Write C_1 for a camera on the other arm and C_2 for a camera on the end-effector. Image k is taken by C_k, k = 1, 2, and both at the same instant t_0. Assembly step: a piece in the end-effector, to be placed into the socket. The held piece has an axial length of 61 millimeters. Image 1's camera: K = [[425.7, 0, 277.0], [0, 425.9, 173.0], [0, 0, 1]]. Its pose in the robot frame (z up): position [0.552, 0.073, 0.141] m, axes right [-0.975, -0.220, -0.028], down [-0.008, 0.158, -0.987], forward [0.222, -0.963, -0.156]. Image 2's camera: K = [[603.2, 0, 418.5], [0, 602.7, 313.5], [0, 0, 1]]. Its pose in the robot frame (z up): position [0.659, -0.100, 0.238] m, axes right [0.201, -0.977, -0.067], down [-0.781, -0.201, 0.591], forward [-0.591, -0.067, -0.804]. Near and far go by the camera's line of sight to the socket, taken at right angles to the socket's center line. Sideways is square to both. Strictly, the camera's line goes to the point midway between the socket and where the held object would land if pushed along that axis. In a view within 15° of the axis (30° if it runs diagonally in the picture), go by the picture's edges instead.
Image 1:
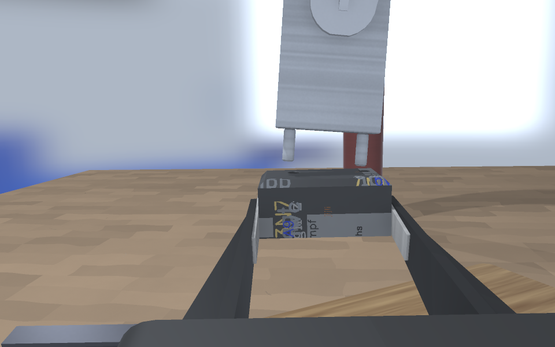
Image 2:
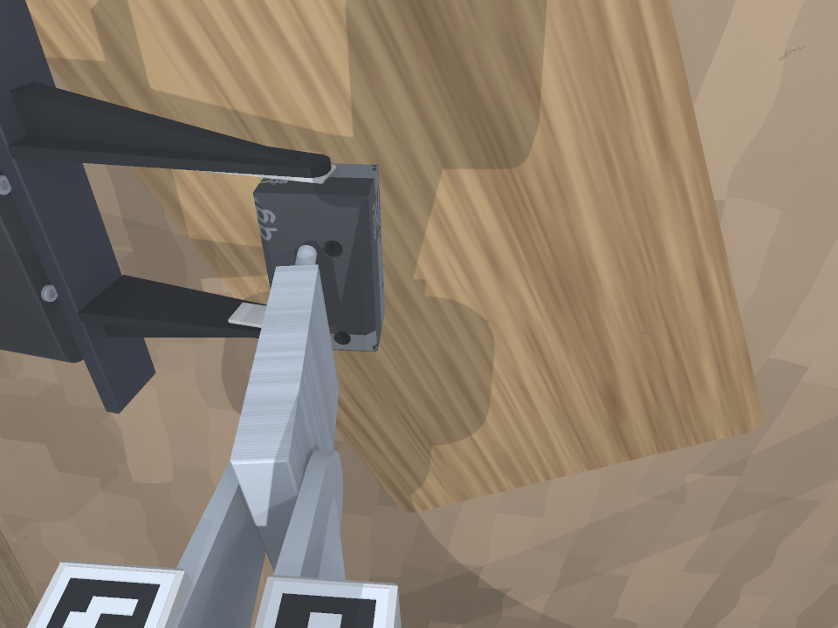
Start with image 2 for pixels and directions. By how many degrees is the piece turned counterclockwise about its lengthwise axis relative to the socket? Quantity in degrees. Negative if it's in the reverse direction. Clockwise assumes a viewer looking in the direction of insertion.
+1.2
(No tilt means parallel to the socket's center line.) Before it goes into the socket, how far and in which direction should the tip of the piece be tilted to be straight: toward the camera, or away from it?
2.7° away from the camera
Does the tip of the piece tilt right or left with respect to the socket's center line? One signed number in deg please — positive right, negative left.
-7.4
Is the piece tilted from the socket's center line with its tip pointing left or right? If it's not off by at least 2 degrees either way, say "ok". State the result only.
Left
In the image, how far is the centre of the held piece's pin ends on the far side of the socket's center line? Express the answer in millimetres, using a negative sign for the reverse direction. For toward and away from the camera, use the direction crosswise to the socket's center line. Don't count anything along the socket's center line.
0
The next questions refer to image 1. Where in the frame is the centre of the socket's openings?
x=329, y=171
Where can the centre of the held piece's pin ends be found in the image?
x=324, y=163
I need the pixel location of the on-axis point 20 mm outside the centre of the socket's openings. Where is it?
x=328, y=119
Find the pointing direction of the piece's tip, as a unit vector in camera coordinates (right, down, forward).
[-0.06, 1.00, 0.06]
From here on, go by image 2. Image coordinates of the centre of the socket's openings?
x=337, y=296
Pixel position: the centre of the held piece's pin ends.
x=315, y=296
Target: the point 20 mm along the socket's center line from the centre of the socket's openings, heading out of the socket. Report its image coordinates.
x=321, y=347
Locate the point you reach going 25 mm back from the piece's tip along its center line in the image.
x=304, y=372
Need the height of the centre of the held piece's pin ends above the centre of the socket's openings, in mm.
4
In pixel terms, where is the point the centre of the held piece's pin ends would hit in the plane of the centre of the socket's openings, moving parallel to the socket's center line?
x=318, y=288
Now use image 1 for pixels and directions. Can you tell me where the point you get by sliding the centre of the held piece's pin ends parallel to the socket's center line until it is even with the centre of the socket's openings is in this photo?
x=324, y=173
